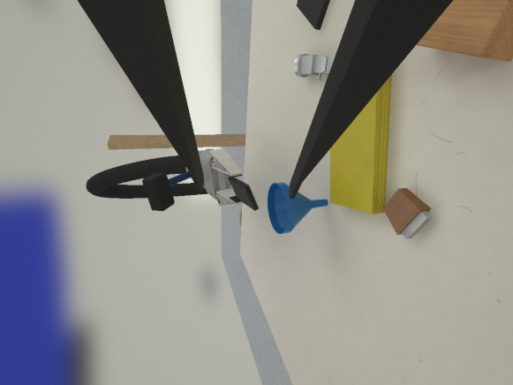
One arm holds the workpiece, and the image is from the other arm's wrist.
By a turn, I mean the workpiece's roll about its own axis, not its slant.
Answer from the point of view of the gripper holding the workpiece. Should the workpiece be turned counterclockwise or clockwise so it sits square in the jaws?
Counterclockwise
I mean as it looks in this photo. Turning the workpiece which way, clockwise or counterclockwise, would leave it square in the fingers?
Clockwise
